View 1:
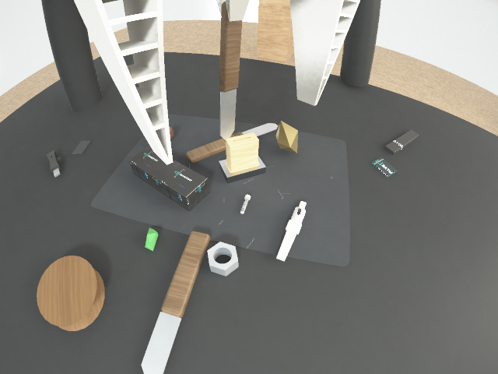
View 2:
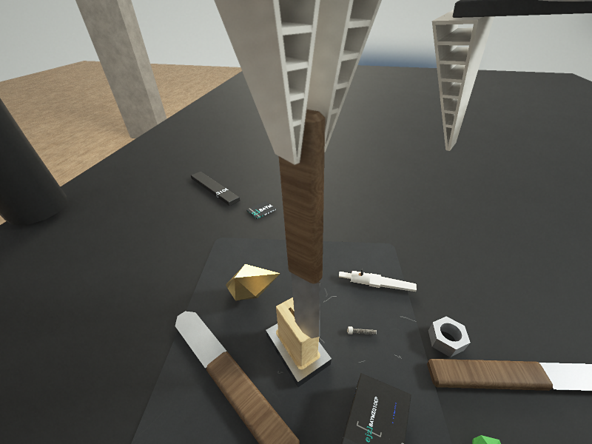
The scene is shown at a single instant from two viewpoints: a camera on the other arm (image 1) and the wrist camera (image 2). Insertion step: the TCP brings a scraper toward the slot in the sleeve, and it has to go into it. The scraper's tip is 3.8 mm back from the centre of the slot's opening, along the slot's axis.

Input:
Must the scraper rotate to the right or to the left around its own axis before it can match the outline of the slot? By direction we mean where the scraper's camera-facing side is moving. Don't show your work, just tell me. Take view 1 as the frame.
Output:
Left

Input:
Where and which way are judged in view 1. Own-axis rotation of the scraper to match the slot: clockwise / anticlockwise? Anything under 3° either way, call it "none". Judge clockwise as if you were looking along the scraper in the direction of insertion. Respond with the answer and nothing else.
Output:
Clockwise

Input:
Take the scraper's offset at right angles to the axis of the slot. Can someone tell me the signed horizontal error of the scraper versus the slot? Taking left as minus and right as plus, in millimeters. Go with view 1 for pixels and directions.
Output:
-17 mm

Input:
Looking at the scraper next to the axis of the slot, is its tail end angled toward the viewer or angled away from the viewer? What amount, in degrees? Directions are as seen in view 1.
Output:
Away, 1°

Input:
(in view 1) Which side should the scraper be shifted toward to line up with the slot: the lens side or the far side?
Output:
the far side

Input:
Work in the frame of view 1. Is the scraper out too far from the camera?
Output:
No

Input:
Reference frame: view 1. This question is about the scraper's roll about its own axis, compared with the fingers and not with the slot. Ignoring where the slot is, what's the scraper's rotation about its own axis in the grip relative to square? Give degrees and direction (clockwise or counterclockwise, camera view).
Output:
12° counterclockwise

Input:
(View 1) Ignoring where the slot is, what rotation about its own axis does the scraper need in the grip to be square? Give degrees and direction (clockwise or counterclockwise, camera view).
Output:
12° clockwise

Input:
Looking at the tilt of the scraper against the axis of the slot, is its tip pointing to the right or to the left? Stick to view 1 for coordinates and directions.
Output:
Left
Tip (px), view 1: (227, 138)
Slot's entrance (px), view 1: (242, 139)
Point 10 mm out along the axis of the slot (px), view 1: (242, 131)
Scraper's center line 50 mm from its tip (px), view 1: (228, 97)
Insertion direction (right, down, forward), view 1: [-0.02, 0.68, 0.74]
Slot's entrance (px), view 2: (297, 318)
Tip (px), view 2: (307, 335)
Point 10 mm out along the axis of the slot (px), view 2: (296, 310)
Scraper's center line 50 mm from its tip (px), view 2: (305, 285)
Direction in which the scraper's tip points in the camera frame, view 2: [0.04, 0.79, 0.61]
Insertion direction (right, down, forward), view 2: [0.00, 0.76, 0.65]
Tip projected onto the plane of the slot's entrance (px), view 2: (307, 338)
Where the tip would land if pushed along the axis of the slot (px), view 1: (227, 141)

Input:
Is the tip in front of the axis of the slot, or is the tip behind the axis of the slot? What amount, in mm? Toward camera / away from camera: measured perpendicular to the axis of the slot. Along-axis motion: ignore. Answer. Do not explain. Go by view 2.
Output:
In front, 15 mm

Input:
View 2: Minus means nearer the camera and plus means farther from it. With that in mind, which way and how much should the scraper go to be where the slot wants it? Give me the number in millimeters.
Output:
+15 mm
